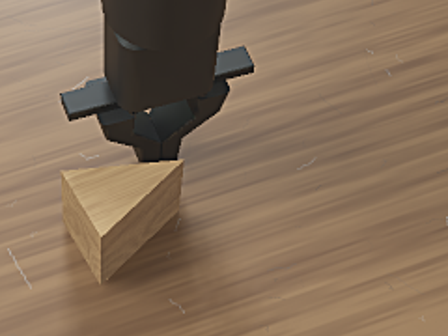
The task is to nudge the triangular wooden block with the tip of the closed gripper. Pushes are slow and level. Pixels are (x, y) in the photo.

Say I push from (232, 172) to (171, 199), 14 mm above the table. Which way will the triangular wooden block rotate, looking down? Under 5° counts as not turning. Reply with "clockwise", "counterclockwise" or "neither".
neither

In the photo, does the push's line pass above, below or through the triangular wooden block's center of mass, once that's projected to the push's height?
Through it

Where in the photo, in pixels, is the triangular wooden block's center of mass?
(115, 214)
